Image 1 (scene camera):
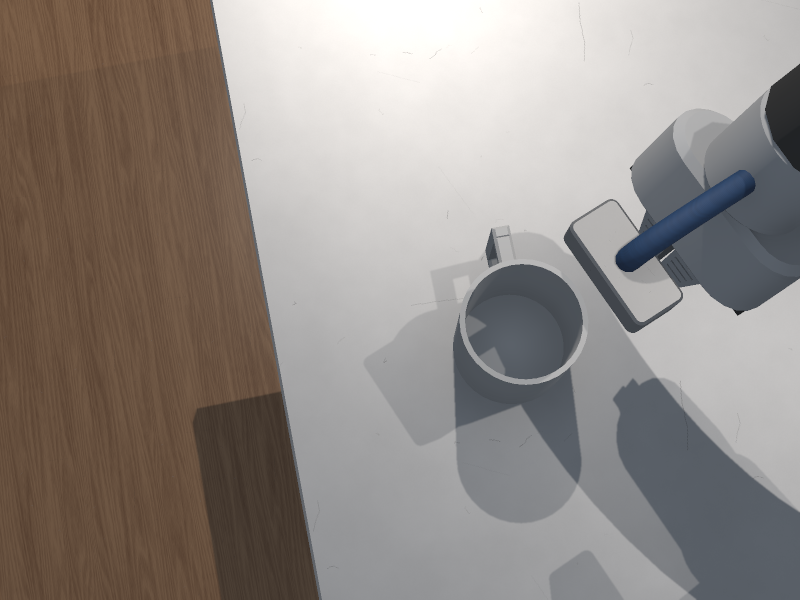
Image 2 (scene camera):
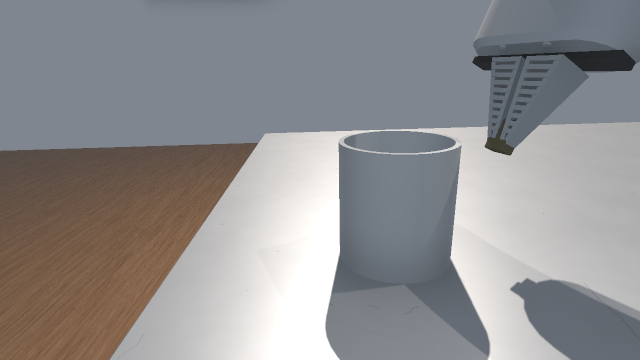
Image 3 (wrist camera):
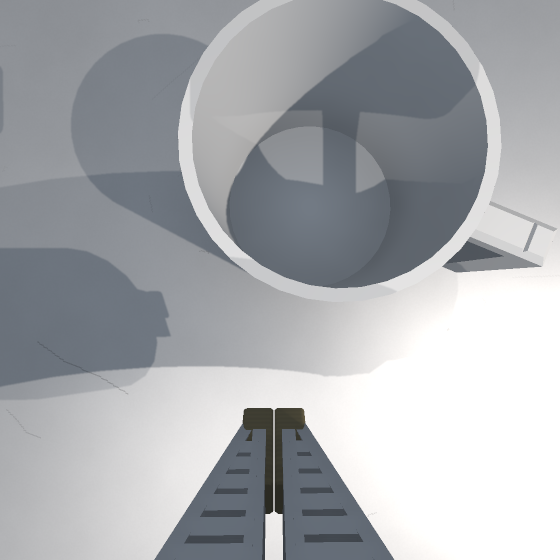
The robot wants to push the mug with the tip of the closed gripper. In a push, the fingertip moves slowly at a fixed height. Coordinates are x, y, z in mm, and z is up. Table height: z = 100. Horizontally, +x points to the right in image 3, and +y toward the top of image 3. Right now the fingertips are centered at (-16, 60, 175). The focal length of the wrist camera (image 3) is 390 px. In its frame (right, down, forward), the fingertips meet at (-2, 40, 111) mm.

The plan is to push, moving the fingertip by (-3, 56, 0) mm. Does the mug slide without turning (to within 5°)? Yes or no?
No

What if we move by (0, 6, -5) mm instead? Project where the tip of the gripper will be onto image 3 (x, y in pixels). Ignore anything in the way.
(273, 396)
